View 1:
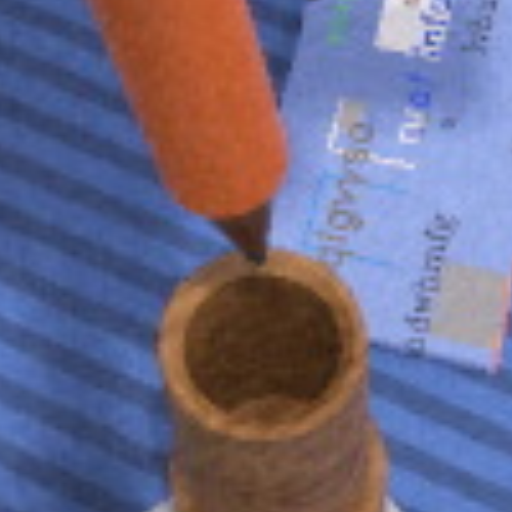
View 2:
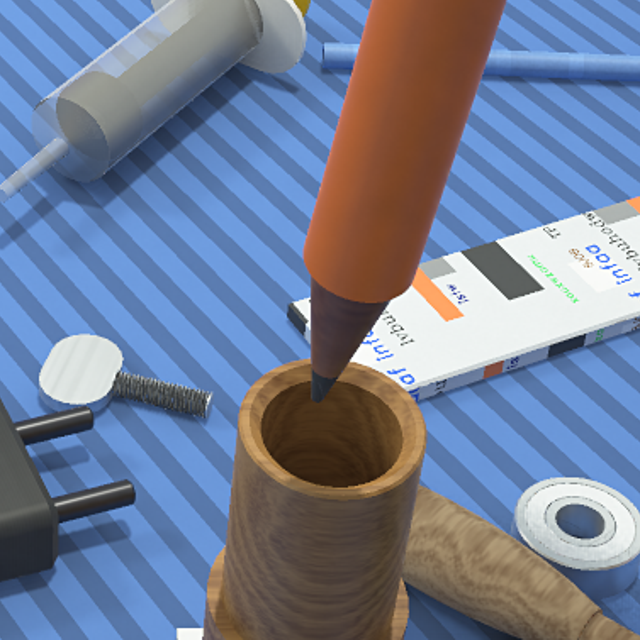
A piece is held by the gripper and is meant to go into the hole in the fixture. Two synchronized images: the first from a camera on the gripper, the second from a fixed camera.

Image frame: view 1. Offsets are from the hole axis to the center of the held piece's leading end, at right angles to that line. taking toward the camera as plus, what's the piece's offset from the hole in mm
-5.0 mm

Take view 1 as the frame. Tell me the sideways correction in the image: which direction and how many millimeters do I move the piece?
Left, 0.9 mm

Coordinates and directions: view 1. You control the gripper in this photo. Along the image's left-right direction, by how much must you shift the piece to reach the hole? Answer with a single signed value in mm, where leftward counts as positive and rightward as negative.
+0.9 mm

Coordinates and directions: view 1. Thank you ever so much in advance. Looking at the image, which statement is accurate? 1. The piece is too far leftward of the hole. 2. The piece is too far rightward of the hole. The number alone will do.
2

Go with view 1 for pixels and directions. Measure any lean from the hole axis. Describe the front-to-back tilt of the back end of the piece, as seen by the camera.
Leaning toward the camera

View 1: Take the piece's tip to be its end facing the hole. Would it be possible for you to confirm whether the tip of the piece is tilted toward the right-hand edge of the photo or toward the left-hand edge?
It is tilted toward the right-hand edge.

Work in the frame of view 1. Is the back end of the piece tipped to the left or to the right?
left
